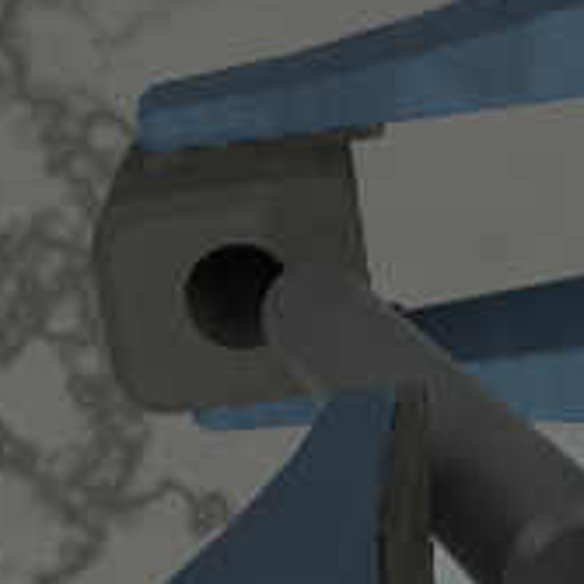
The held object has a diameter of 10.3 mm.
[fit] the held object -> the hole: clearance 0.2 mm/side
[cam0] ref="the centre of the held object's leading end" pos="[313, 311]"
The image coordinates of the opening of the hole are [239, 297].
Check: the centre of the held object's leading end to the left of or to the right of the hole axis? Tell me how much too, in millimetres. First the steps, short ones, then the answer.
Leading end at [313, 311], hole at [239, 297]
Gap along the axis ≈ 5.9 mm
Pushed straight in, it lands at [312, 294]
Its miss has a component of 72.6 px right
Scale that way ≈ 10.41 px/mm
Offset = 72.6 / 10.41 = 7.0 mm
Answer: right, 7.0 mm

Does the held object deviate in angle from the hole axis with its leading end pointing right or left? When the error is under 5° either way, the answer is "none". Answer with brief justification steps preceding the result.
Leading end at [313, 311]
50 mm back along its center line: [462, 460]
If it were straight, that would be at [320, 505]
The difference has a component of 141.4 px right
At about 14.0 px/mm, that's 141.4 / 14.0 = 10.1 mm
Its back end leans asin(10.1 / 50) = 12° that way, so its leading end points left
Answer: left

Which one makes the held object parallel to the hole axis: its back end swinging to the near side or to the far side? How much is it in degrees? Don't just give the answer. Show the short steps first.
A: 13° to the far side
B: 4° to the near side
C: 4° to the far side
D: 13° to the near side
Leading end at [313, 311]
50 mm back along its center line: [462, 460]
If it were straight, that would be at [320, 505]
The difference has a component of 42.4 px to the near side
At about 13.12 px/mm, that's 42.4 / 13.12 = 3.2 mm
Its back end leans asin(3.2 / 50) = 4° that way, so its leading end points to the far side
Answer: C
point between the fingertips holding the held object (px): [532, 494]
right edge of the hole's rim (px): [295, 299]
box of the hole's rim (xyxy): [184, 243, 295, 350]
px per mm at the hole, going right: 10.4
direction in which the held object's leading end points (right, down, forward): [-0.29, -0.28, 0.92]
